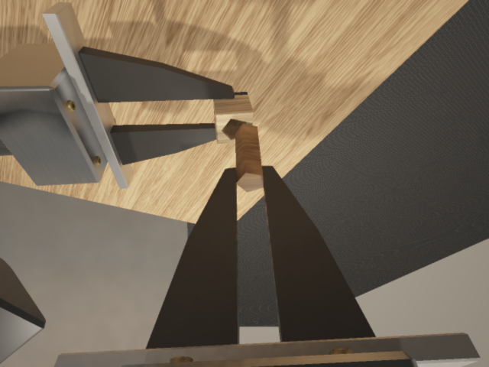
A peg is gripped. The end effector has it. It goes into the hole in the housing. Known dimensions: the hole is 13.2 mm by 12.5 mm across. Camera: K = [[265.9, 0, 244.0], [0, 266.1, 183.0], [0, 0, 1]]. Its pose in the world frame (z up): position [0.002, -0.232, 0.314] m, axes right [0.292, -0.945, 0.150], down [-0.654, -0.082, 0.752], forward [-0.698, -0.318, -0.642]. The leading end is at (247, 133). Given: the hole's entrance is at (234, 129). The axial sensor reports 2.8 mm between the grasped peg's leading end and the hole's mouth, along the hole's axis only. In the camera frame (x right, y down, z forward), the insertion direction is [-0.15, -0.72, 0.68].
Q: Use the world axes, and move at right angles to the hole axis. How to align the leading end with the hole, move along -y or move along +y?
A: +y
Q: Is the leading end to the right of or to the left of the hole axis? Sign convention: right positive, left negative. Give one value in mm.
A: 6.2
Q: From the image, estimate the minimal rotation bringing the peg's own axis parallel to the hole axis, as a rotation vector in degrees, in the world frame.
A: [6, 2, 0]
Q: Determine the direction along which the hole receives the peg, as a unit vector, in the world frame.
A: [-0.05, -0.02, -1.00]
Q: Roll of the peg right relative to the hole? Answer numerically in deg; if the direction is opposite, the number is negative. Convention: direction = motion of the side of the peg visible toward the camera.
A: -5.1
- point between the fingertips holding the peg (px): (248, 170)
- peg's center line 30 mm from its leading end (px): (250, 171)
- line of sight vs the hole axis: 35.6°
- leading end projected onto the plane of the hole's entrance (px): (246, 130)
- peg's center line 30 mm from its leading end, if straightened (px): (257, 171)
